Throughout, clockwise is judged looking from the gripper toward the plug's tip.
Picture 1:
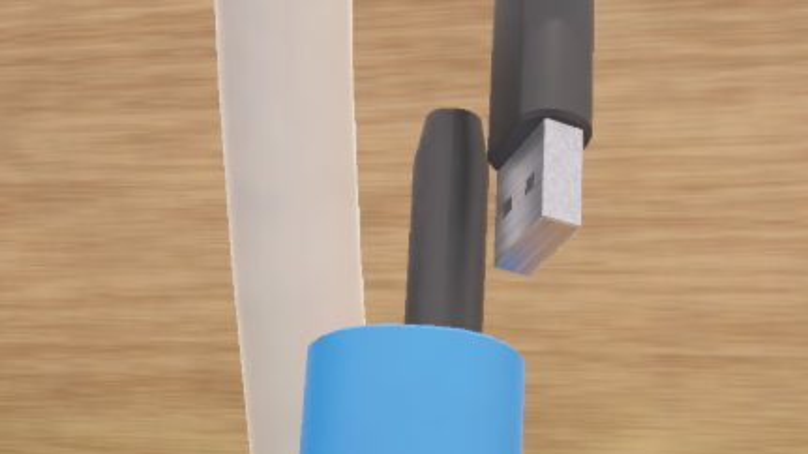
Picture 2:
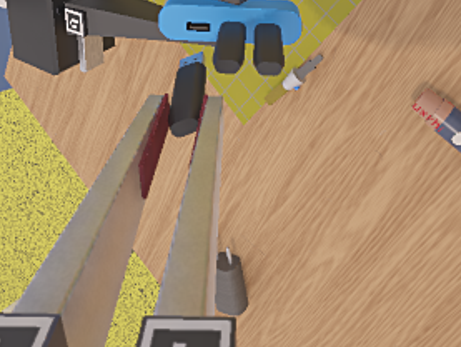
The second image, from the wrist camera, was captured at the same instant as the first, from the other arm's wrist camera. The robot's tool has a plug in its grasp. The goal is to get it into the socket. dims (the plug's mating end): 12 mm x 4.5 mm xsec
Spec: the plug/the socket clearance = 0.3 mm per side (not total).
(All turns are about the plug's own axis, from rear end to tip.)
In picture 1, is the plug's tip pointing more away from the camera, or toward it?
toward
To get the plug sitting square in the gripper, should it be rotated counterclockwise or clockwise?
clockwise
